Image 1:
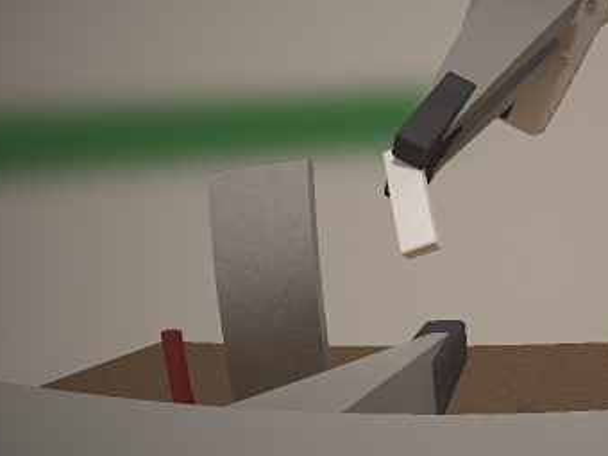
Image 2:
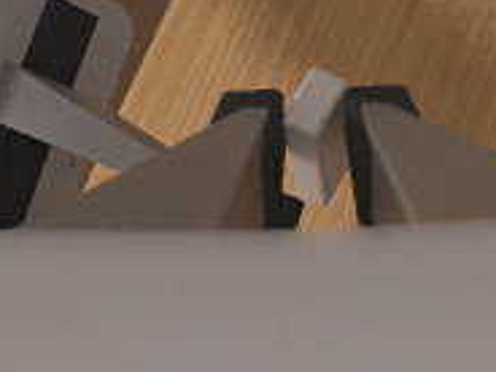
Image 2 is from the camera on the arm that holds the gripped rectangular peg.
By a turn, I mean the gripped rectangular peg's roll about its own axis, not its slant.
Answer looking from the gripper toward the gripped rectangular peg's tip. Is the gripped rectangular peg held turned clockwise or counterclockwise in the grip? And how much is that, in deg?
clockwise, 30 degrees
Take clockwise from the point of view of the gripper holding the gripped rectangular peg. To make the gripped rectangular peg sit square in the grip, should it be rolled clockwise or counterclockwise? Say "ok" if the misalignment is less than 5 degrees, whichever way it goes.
counterclockwise
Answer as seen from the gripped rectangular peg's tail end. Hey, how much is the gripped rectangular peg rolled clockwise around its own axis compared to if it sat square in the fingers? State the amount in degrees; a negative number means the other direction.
30
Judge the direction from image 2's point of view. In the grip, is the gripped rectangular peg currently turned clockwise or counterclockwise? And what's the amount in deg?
clockwise, 30 degrees
